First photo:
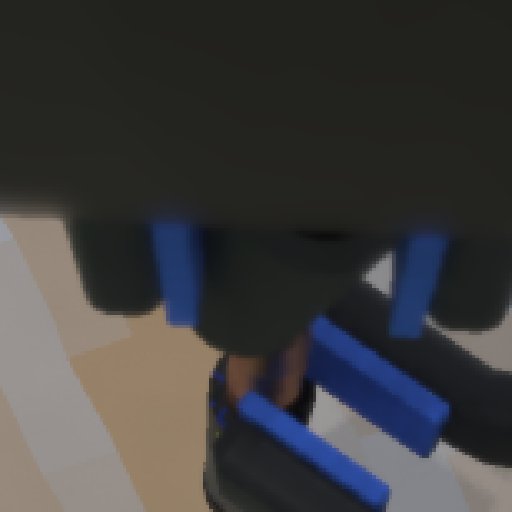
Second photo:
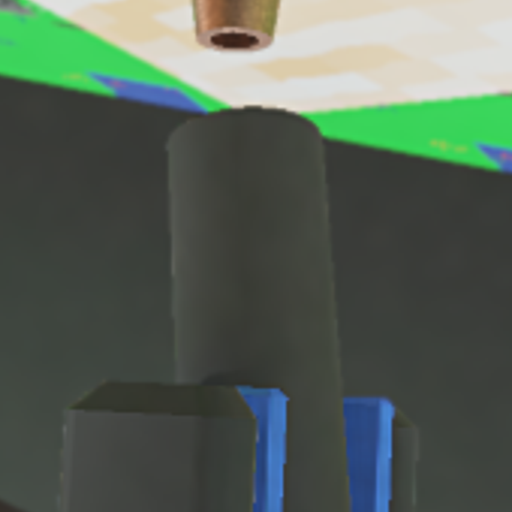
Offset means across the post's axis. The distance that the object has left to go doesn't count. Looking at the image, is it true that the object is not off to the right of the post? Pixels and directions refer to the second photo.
No

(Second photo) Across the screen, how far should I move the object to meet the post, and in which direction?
1.1 mm to the left

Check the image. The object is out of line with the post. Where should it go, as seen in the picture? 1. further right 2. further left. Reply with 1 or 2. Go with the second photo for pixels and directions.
2

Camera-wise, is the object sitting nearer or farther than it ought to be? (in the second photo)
farther

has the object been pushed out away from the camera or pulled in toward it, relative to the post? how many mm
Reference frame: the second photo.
pushed out away from the camera, 2.6 mm

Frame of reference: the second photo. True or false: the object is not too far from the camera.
False

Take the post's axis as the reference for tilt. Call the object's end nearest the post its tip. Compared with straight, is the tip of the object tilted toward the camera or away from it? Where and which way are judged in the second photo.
The tip is tilted 9° away from the camera.

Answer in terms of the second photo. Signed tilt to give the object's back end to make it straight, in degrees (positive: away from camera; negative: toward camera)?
+9°

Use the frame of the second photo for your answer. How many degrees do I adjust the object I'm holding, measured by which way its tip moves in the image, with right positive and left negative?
5°

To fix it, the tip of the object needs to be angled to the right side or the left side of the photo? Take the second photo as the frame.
It needs to be angled to the right side.

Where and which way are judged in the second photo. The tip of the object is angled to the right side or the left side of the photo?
It is angled to the left side.
